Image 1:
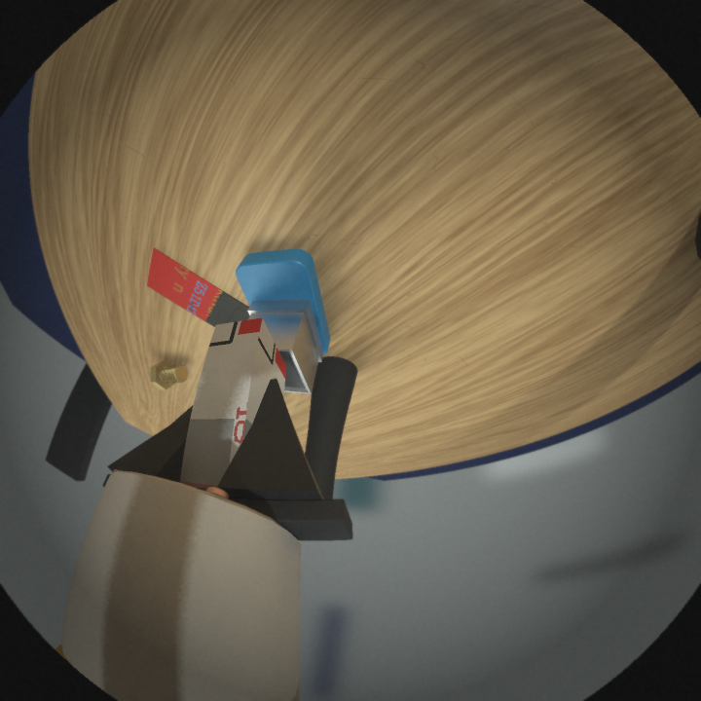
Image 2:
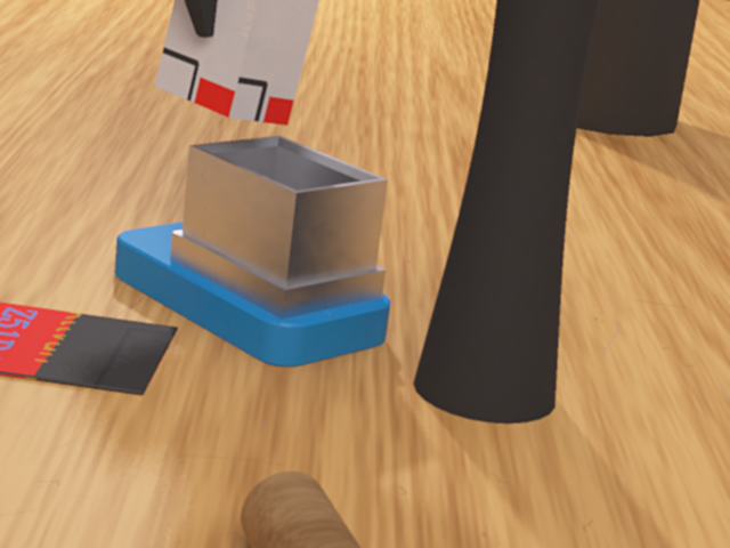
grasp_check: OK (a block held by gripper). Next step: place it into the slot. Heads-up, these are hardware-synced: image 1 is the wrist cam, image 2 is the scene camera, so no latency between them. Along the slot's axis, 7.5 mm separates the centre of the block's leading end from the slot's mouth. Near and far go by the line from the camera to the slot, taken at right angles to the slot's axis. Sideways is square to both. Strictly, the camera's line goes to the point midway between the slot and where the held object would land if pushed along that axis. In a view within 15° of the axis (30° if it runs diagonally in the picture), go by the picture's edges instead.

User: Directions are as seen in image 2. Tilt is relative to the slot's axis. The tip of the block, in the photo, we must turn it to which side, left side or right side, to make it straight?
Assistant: right

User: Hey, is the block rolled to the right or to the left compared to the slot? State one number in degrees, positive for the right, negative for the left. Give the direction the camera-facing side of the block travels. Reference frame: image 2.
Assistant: 0

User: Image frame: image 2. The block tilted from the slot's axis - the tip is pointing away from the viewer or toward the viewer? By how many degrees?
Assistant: 6 degrees toward

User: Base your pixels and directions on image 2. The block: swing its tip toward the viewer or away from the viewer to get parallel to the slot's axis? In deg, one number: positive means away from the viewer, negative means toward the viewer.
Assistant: 6

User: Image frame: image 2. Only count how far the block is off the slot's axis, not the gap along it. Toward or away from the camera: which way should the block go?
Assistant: Toward the camera

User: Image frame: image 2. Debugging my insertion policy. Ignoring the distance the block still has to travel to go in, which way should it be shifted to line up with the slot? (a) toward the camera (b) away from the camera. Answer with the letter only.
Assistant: a

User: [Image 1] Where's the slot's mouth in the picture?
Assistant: (275, 372)

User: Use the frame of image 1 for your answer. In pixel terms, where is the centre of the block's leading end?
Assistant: (253, 347)

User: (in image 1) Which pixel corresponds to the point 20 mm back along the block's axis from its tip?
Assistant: (246, 383)

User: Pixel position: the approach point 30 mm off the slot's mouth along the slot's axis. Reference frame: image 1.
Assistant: (262, 419)

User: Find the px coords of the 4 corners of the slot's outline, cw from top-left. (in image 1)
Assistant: (243, 351), (287, 353), (304, 391), (267, 387)

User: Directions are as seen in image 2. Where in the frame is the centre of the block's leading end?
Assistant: (220, 105)

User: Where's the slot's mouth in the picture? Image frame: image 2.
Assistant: (287, 162)

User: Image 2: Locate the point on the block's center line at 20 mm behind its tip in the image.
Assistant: (236, 40)

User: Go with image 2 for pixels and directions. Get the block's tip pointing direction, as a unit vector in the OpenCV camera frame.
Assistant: [-0.25, 0.94, 0.22]

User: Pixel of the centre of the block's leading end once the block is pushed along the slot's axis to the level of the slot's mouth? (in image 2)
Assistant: (218, 130)

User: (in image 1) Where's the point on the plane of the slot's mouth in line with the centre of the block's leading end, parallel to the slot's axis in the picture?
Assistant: (258, 335)

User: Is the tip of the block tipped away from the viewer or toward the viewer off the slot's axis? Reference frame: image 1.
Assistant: Away
